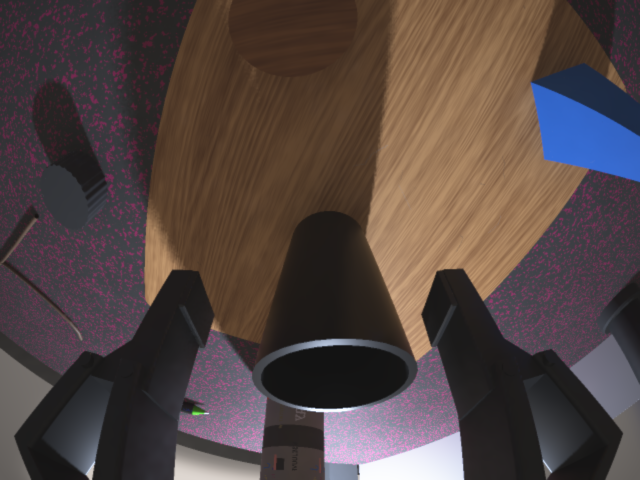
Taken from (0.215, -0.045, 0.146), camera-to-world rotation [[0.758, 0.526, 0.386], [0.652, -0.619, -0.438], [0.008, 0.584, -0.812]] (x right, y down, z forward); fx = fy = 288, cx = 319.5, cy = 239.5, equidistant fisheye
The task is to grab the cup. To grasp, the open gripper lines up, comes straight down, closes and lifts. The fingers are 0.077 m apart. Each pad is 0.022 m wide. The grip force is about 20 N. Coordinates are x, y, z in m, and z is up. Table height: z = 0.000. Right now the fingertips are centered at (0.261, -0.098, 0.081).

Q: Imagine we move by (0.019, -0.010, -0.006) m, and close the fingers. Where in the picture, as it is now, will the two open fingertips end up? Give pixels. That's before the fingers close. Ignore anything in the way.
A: (243, 316) and (430, 313)

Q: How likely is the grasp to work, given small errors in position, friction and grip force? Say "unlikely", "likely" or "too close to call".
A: likely

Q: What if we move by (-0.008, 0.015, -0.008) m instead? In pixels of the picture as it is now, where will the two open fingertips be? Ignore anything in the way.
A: (213, 242) and (443, 242)

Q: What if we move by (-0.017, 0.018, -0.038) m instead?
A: (220, 182) and (410, 182)

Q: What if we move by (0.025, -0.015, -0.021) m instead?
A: (254, 302) and (419, 300)

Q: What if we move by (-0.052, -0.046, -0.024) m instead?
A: (100, 251) and (242, 253)

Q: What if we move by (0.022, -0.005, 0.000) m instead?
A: (252, 328) and (446, 323)

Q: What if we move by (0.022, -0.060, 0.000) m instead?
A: (200, 371) and (351, 377)

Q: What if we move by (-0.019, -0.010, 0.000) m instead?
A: (153, 281) and (373, 285)

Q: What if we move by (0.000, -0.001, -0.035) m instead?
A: (229, 237) and (403, 237)
